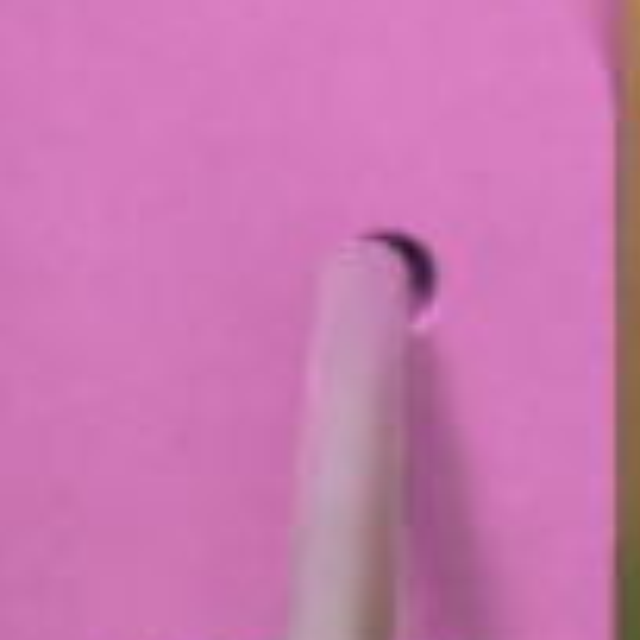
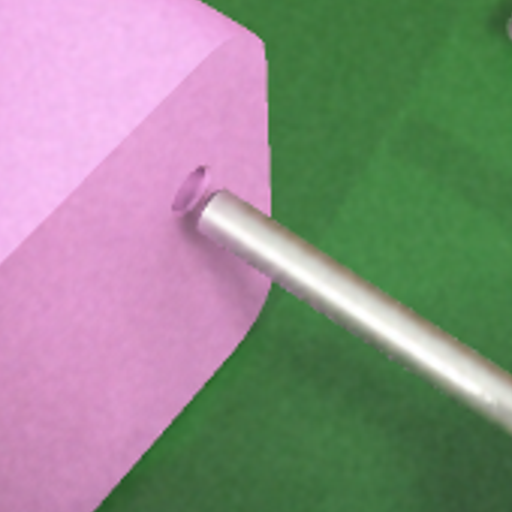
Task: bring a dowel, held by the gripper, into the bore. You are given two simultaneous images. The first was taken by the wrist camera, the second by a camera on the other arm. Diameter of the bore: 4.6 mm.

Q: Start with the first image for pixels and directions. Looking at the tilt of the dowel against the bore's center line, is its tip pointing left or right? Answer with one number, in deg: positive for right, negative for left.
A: -3

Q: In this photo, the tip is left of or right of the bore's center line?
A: left

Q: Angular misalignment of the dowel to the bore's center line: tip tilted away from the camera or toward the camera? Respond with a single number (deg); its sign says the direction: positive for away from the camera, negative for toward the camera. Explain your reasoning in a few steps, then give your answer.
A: If it were straight, the dowel would be seen about 18° from end-on
It's seen about 22° from end-on
Its rear end leans 22 - 18 = 4° away from the camera, so its tip points toward the camera
So: -4

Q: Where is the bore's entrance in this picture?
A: [388, 285]

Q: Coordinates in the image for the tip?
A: [365, 279]

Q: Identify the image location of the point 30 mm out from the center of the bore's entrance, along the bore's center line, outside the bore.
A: [334, 529]

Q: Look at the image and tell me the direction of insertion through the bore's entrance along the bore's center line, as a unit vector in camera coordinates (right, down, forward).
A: [0.10, -0.09, 0.99]

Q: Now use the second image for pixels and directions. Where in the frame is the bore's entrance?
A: [191, 191]

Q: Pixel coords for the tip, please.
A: [208, 206]

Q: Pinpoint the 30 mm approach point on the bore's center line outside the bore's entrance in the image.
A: [483, 386]

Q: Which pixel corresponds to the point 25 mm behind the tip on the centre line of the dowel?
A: [458, 371]

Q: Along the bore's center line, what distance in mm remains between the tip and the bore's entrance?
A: 2.6 mm

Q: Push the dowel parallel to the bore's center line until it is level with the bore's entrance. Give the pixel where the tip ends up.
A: [184, 191]

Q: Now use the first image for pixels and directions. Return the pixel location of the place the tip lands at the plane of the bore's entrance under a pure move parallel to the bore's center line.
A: [370, 261]
